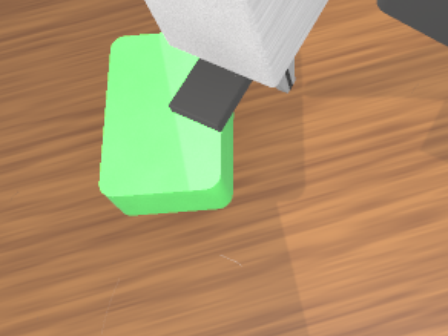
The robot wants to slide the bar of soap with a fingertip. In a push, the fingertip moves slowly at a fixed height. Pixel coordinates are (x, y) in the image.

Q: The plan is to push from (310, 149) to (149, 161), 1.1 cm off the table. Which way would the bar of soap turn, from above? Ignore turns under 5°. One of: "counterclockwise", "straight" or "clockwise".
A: clockwise
